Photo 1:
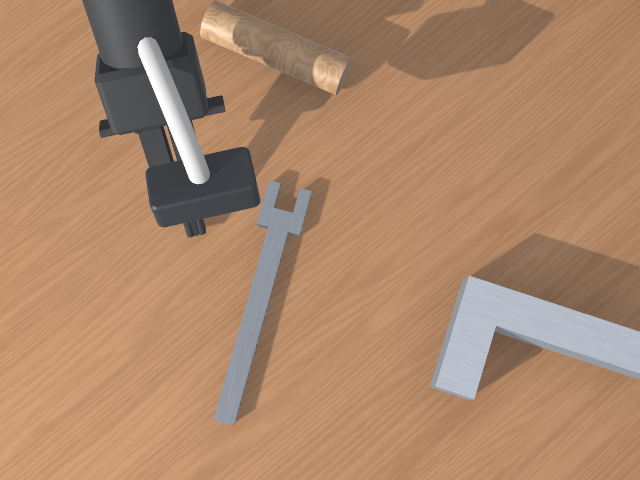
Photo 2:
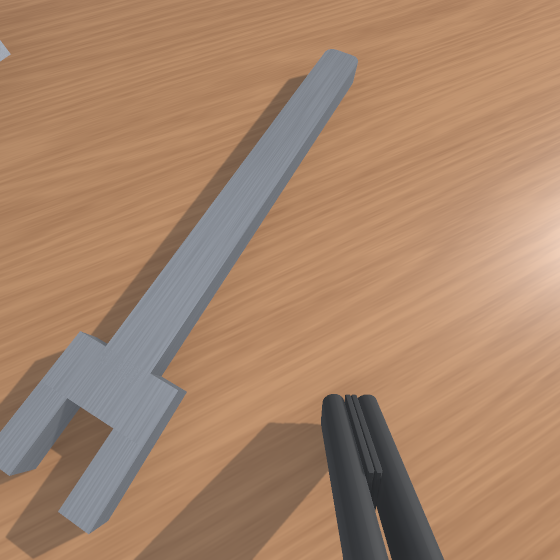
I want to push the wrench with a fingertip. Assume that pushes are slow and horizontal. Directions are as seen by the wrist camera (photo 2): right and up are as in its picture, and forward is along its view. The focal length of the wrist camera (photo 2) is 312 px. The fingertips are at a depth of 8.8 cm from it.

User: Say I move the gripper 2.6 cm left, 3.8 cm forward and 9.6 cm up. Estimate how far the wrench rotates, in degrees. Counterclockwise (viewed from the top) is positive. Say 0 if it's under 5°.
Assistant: 14

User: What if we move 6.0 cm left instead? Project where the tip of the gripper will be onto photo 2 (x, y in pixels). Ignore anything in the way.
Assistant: [133, 412]

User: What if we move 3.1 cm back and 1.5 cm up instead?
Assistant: [385, 403]

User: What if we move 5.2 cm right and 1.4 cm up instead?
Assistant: [533, 364]

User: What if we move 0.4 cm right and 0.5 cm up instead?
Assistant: [363, 396]
